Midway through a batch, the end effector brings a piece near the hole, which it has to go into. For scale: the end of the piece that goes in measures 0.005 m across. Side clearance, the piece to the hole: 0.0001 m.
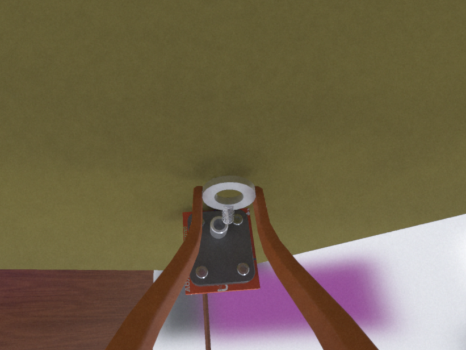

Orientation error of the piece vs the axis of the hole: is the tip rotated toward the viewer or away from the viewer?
Toward
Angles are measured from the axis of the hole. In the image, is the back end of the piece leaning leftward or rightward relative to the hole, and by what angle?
Leftward, 5°
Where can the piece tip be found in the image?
(227, 218)
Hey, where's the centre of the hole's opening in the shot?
(219, 224)
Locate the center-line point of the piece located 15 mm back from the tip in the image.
(228, 200)
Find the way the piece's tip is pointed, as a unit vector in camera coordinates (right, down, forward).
[0.04, 0.58, 0.81]
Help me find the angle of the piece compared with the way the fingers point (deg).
76
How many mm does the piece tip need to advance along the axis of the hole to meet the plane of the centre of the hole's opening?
10.0 mm
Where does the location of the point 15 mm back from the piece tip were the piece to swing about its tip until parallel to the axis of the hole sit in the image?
(231, 206)
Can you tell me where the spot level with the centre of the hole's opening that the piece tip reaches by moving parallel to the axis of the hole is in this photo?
(226, 225)
